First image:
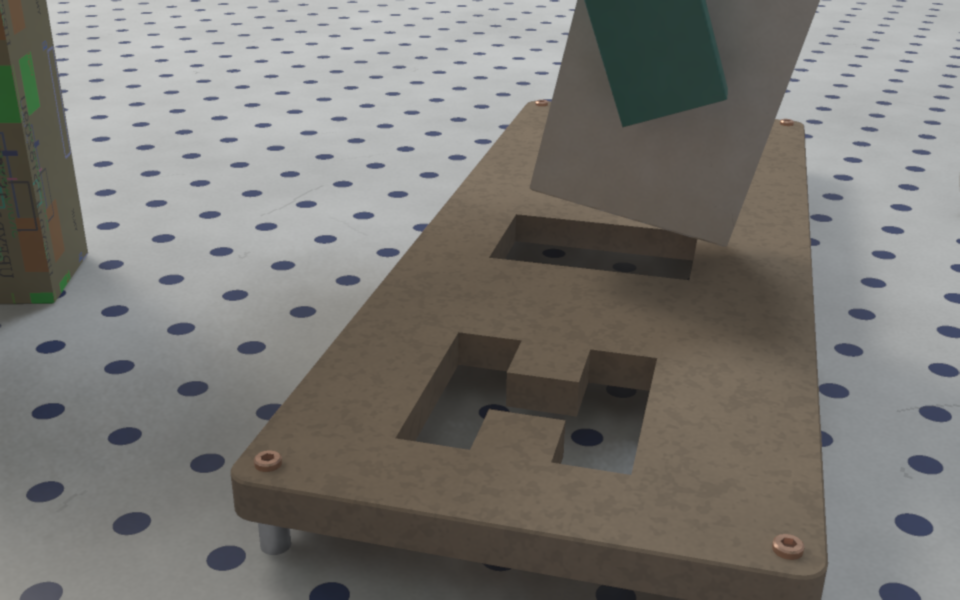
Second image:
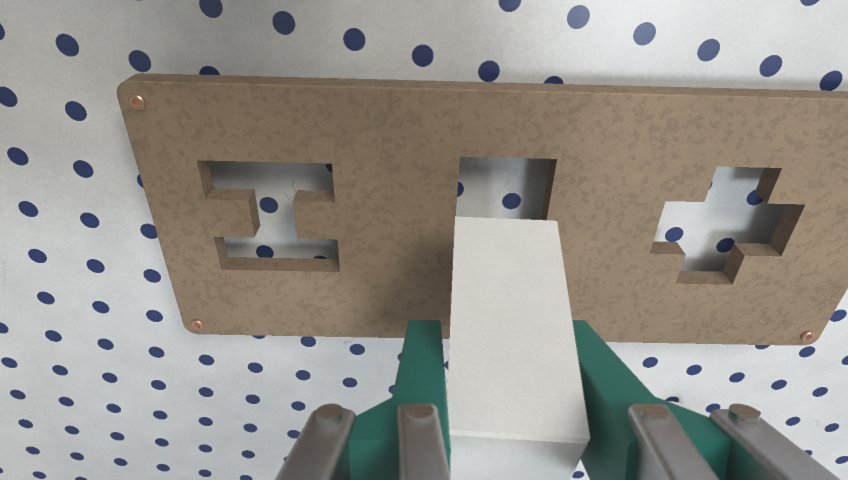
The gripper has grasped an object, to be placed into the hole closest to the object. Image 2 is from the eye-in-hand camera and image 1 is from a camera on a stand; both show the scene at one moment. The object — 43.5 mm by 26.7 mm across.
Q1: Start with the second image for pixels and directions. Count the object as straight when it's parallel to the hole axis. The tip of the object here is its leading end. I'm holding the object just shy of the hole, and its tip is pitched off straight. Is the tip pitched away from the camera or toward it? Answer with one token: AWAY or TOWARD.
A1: TOWARD

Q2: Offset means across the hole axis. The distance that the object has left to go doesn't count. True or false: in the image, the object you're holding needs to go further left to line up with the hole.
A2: False

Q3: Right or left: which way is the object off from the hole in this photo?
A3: It's off to the left.

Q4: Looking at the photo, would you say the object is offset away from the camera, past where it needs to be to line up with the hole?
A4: Yes

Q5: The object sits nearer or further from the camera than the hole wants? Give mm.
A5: Further, 7 mm.

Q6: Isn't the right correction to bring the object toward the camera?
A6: Yes

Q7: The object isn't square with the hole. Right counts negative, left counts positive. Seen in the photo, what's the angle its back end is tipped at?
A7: 7°

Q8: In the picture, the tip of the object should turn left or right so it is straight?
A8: left
